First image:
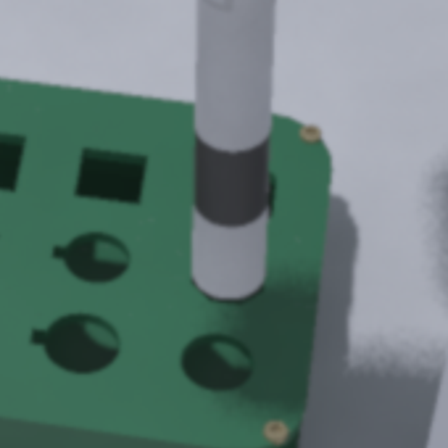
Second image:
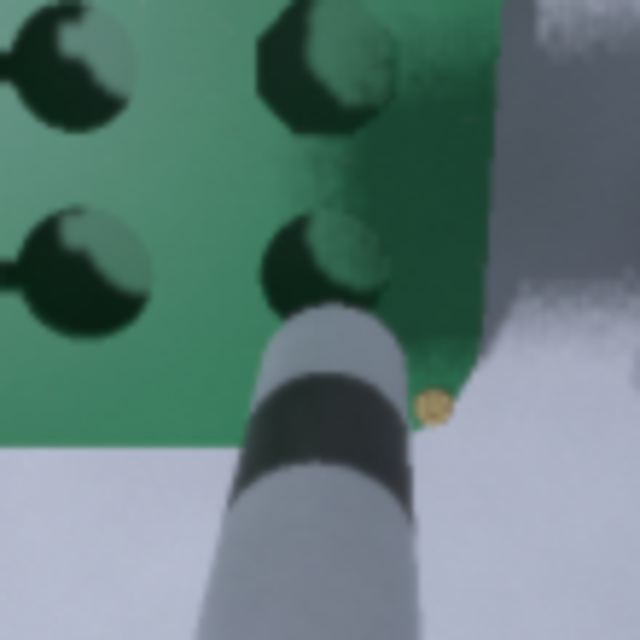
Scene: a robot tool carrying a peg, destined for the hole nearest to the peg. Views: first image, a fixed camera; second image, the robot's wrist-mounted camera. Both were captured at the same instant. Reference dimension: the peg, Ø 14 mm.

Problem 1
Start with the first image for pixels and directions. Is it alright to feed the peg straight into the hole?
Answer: Not yet. Tilt the peg's rear end 4° right, pivoting on its tip. Move the peg 2.0 mm away from the camera. Then push it straight in.
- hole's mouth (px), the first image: [217, 362]
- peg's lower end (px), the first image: [228, 271]
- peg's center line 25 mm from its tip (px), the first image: [231, 184]
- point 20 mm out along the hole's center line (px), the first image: [224, 300]
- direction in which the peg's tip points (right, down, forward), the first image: [0.07, 0.69, 0.72]
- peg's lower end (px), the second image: [333, 376]
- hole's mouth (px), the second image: [323, 274]
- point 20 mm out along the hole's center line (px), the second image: [329, 324]
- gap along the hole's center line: 31.3 mm
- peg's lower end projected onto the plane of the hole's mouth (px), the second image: [323, 291]
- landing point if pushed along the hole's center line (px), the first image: [216, 369]
